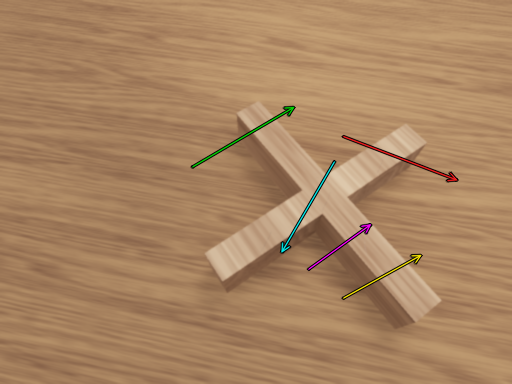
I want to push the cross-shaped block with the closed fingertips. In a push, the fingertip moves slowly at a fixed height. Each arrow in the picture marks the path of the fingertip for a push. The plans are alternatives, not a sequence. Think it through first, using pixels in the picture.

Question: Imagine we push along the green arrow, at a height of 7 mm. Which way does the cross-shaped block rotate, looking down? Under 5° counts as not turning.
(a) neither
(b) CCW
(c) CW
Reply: Center of mass: (320, 204)
Path: (192, 166) to (293, 107)
Looking along the push, its line passes 75 mm left of the center of mass.
Pushing on the left turns it clockwise.
Answer: c

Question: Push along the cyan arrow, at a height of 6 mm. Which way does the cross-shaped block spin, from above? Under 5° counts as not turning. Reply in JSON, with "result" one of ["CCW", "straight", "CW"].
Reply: Center of mass: (320, 204)
Path: (334, 161) to (282, 251)
Looking along the push, its line passes 7 mm right of the center of mass.
Pushing on the right turns it counterclockwise.
Answer: {"result": "CCW"}

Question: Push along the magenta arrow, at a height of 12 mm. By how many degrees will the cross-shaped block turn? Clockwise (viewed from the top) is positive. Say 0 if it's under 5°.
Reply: Center of mass: (320, 204)
Path: (308, 269) to (370, 224)
Looking along the push, its line passes 27 mm right of the center of mass.
Pushing on the right turns it counterclockwise.
Answer: -26
